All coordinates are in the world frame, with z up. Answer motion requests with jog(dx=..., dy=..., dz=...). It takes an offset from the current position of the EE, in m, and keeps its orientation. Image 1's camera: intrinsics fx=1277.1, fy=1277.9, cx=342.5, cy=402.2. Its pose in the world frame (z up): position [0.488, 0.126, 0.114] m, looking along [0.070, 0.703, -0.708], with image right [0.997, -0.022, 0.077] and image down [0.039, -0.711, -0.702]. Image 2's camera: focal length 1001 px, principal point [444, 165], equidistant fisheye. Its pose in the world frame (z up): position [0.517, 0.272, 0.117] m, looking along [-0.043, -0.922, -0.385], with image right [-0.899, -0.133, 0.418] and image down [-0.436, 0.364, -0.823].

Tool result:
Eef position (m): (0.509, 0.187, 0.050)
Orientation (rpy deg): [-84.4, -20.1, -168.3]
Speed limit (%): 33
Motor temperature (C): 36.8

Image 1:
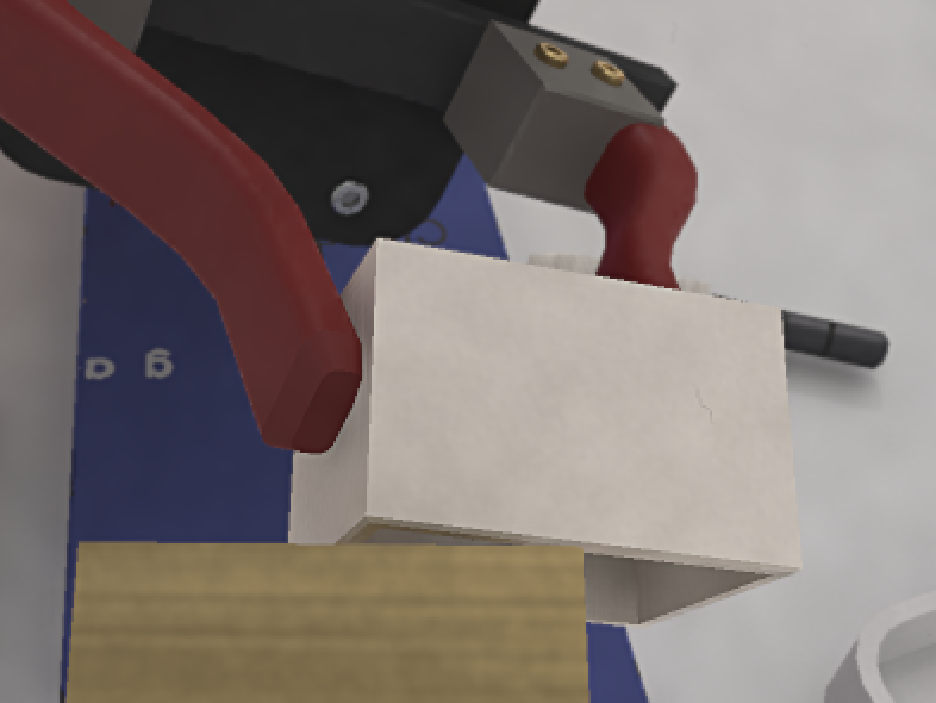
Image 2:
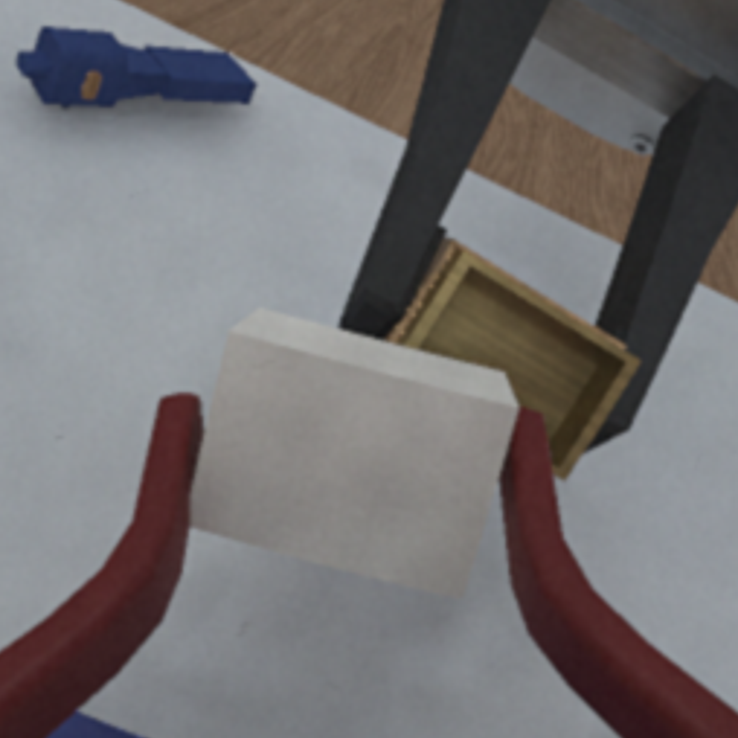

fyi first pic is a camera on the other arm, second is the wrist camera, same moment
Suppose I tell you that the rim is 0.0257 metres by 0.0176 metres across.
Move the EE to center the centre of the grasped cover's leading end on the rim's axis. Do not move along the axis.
jog(dx=-0.014, dy=-0.006, dz=0.012)
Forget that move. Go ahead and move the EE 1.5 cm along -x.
jog(dx=-0.015, dy=0.000, dz=0.000)
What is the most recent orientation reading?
[-84.4, -20.1, -168.3]
